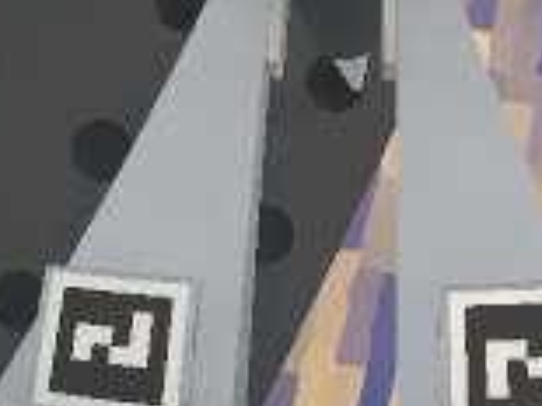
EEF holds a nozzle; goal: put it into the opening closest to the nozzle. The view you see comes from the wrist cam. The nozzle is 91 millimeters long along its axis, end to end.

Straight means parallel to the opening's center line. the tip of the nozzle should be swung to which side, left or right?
left
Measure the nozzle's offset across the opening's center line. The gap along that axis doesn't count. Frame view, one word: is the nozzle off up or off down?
down
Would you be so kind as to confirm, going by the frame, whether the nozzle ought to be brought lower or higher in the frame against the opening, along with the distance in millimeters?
Higher, 3 mm
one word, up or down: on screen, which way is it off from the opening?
down
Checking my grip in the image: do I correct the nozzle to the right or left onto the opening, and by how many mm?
Left, 3 mm
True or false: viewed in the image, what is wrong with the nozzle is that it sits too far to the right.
True
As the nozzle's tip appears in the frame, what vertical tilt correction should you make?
Tip tilted up
